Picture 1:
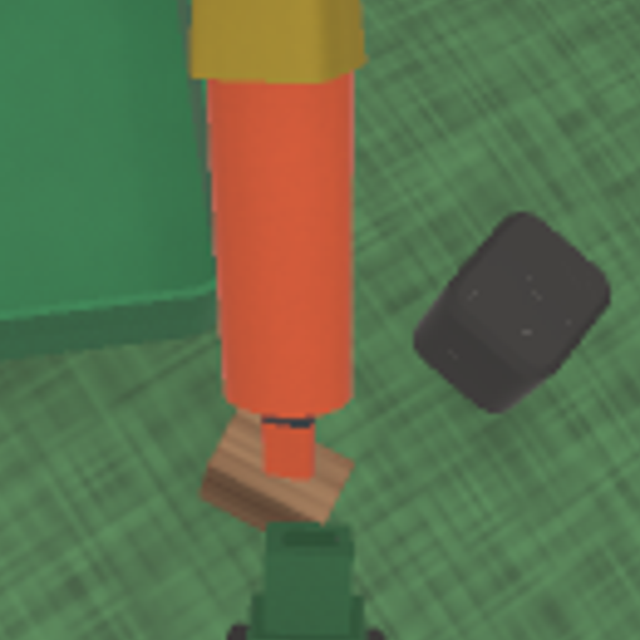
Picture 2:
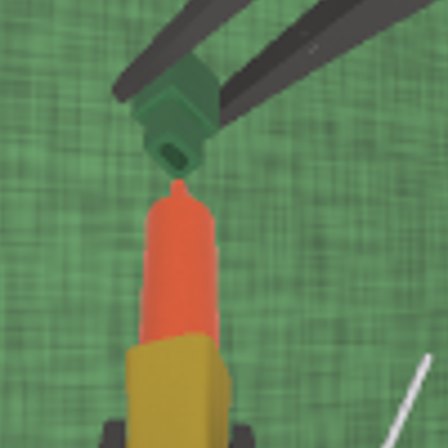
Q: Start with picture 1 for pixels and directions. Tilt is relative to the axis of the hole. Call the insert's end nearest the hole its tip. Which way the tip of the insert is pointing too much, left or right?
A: It points too much to the right.
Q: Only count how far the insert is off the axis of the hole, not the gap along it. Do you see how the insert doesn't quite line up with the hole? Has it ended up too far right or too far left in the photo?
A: It's ended up too far left.
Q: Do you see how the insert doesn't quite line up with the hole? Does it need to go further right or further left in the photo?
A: It needs to go further right.
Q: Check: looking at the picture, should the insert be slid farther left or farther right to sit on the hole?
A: Farther right
